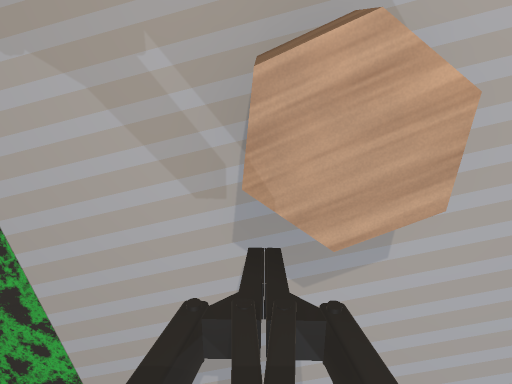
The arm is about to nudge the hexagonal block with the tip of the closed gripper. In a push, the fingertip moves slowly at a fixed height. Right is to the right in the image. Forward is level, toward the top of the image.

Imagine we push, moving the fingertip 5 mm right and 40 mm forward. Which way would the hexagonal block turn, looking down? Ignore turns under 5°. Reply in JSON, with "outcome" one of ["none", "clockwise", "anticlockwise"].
{"outcome": "clockwise"}

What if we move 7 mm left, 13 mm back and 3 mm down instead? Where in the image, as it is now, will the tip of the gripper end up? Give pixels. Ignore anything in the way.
(247, 287)

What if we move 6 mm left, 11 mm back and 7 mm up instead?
(247, 298)
